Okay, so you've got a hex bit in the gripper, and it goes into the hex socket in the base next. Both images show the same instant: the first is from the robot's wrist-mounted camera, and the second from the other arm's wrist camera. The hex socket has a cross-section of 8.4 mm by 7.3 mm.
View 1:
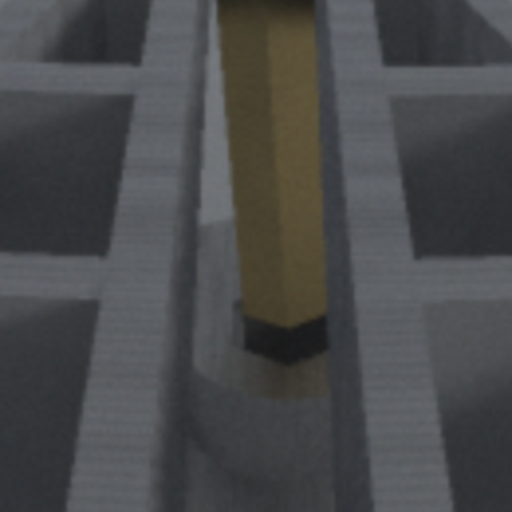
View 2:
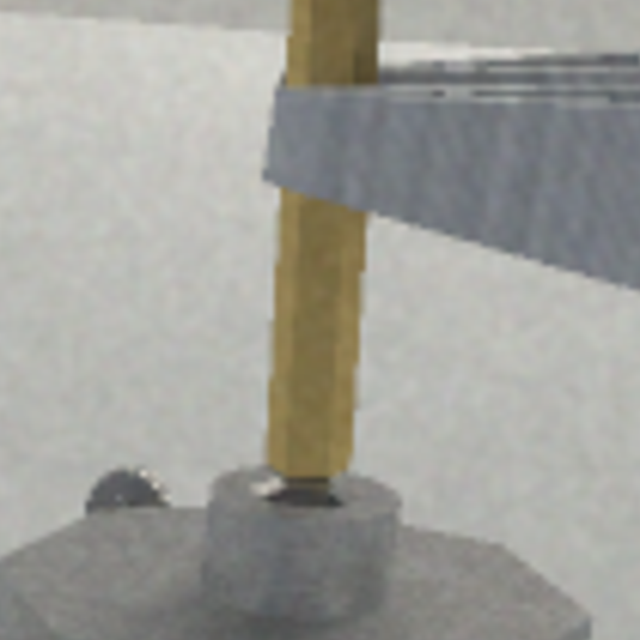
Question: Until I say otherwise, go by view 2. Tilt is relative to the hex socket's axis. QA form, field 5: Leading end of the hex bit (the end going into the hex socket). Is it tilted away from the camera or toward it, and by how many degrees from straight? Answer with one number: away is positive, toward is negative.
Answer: 2°

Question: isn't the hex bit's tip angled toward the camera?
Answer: no

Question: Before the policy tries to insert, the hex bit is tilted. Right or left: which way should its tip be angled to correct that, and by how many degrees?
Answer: Left, 3 degrees

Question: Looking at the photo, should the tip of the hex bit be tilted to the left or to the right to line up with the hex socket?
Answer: To the left.

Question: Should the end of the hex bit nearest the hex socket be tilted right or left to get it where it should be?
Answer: left
